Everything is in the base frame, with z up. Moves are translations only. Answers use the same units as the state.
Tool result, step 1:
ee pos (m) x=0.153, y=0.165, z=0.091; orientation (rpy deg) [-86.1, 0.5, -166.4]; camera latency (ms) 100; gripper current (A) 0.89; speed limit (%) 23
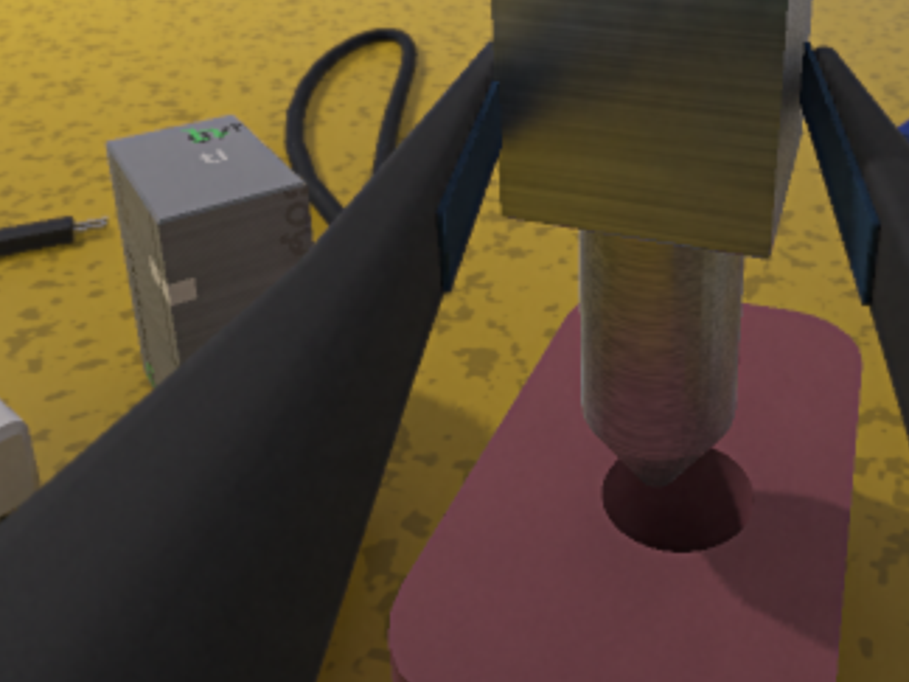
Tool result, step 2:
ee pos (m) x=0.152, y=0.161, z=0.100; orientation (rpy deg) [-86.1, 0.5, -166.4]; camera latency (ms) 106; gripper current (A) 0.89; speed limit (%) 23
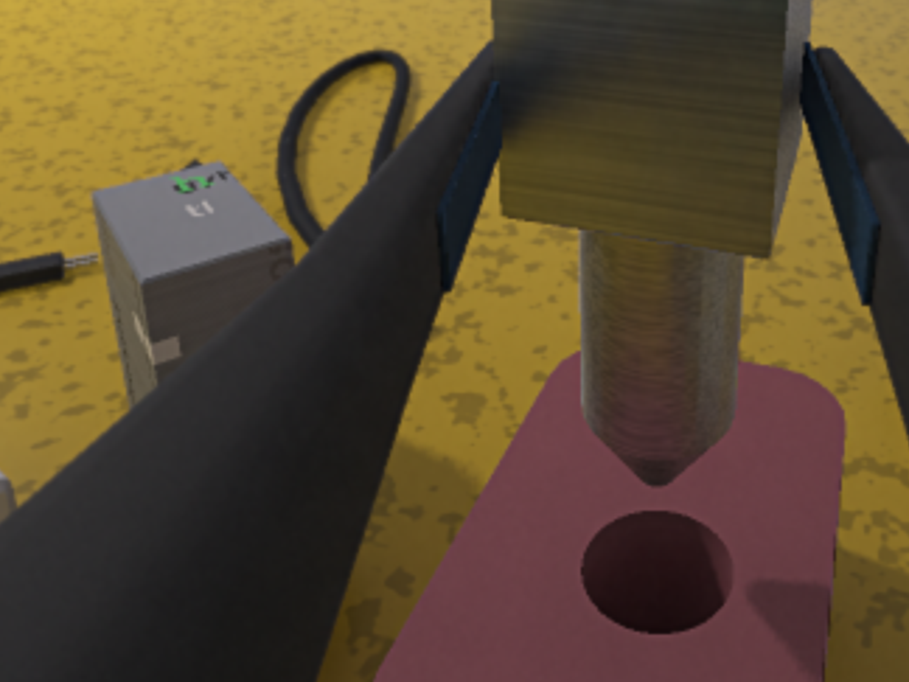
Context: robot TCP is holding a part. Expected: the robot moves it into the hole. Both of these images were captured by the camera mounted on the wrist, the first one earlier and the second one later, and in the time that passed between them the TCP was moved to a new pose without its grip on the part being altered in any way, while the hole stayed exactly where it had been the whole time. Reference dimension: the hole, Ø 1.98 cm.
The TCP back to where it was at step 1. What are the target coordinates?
x=0.153, y=0.165, z=0.091
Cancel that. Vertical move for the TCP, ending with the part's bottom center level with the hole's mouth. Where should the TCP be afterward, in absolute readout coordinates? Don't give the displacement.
x=0.152, y=0.161, z=0.089
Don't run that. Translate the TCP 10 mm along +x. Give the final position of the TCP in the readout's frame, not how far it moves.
x=0.162, y=0.161, z=0.100
